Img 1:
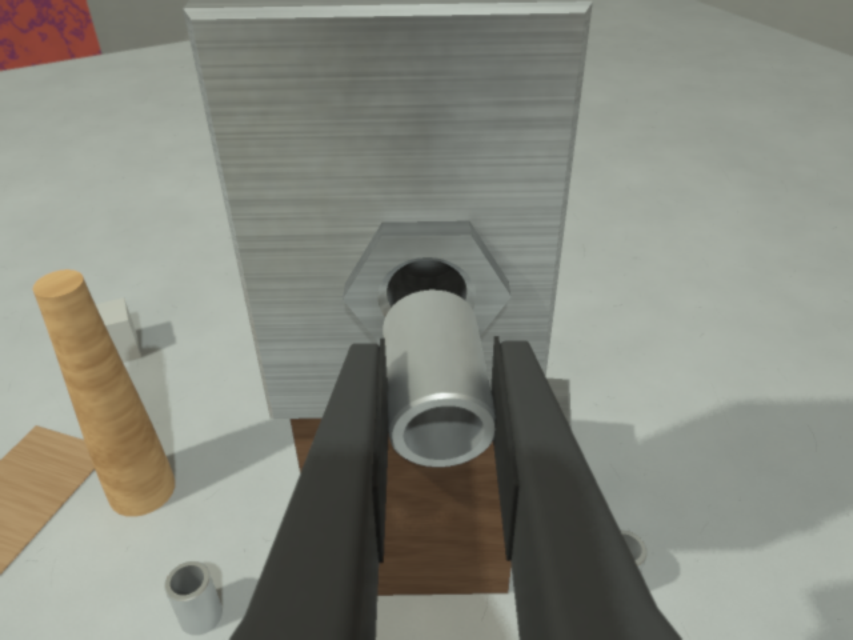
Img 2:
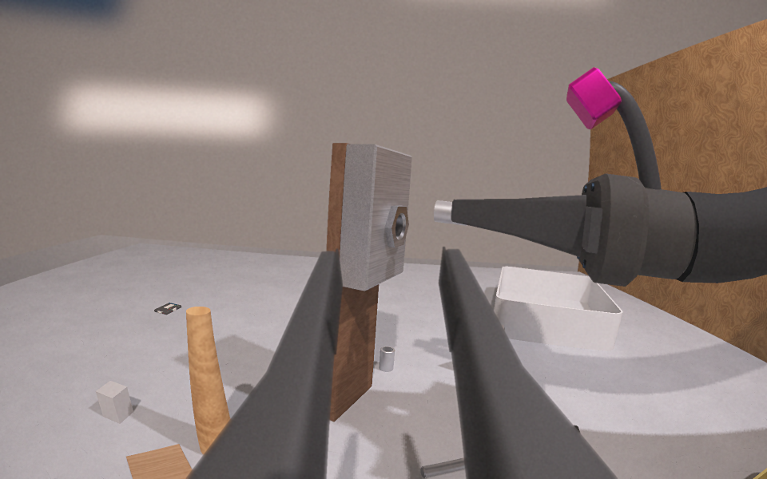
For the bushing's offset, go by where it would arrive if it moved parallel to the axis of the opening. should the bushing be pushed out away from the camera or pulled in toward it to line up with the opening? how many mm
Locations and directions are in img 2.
pushed out away from the camera, 0.8 mm

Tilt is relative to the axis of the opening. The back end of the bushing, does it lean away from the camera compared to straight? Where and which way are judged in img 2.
Yes

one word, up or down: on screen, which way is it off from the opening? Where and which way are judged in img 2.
up

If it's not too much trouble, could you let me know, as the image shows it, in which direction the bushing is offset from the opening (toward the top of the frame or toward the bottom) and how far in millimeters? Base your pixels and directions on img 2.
Toward the top of the frame, 13.0 mm
